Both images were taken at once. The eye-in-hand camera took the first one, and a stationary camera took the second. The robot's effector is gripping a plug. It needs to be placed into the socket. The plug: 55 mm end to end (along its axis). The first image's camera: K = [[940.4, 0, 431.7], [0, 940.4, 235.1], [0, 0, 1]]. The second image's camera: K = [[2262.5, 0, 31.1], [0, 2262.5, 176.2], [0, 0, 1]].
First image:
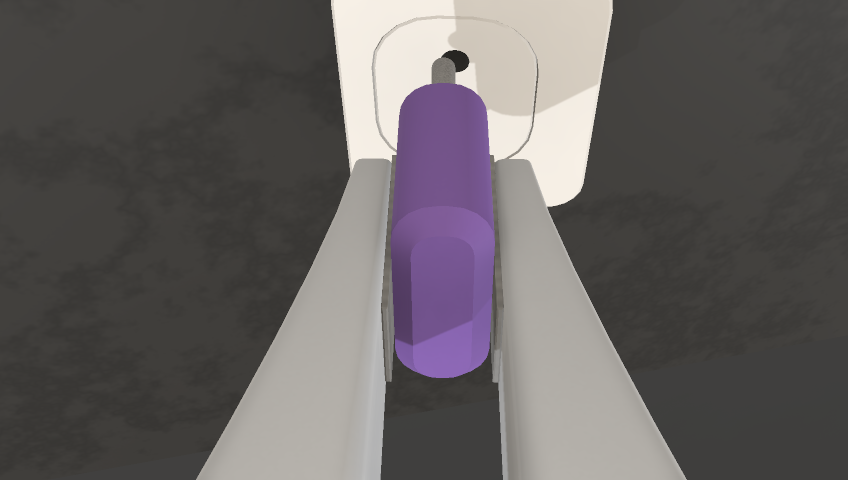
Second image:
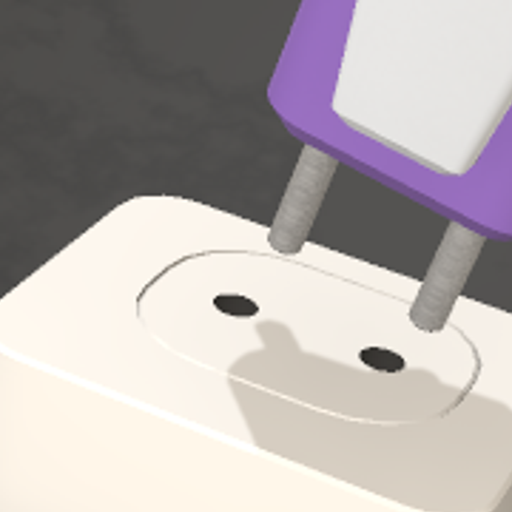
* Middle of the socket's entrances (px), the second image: (308, 332)
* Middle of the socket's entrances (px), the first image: (454, 98)
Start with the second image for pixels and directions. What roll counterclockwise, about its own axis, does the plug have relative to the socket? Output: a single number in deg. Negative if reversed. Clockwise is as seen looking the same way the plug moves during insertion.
0
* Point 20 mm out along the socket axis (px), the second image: (341, 183)
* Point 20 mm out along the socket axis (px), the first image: (449, 171)
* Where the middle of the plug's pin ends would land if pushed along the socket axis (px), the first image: (445, 84)
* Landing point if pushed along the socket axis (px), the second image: (341, 336)
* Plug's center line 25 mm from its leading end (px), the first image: (442, 189)
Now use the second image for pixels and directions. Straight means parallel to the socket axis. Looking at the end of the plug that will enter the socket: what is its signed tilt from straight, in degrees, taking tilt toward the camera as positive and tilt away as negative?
-6°
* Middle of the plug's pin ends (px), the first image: (443, 109)
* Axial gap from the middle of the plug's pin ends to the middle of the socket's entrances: 7.2 mm
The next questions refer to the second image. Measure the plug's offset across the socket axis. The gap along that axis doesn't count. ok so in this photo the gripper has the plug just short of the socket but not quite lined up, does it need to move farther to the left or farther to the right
farther to the left
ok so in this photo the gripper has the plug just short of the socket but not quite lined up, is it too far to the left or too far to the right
too far to the right
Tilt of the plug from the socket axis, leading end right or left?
Left
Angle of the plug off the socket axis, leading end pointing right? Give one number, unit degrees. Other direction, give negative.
-9
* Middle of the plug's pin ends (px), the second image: (353, 284)
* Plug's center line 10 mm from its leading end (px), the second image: (382, 217)
